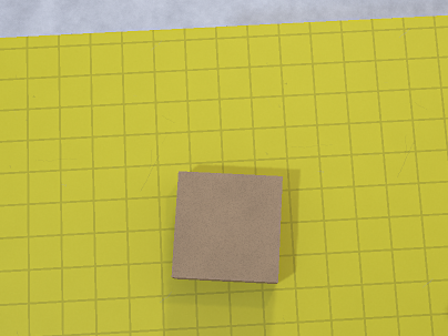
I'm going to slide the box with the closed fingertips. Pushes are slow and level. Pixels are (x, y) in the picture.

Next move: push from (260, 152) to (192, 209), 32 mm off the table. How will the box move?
It slides, and turns counterclockwise by about 30° (seen from above).
